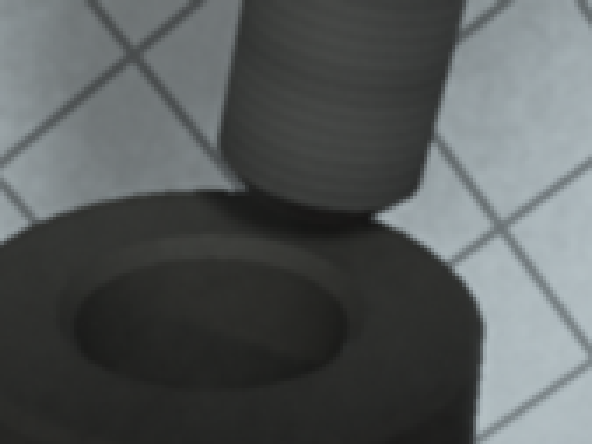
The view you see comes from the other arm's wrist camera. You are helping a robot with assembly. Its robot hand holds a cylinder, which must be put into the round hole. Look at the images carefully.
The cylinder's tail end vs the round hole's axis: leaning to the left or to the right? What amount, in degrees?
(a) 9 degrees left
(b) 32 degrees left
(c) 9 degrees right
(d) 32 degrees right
c
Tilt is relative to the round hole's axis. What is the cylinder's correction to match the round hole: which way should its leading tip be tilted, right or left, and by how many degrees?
Right, 9 degrees
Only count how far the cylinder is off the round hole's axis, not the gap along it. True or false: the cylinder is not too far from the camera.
False
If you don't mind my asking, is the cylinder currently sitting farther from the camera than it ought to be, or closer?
farther
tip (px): [313, 189]
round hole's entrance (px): [211, 308]
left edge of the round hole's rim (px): [72, 306]
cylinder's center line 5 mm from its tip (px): [345, 41]
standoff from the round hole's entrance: 1.1 mm
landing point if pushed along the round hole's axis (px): [312, 222]
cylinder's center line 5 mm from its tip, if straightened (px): [318, 38]
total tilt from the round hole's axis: 9 degrees
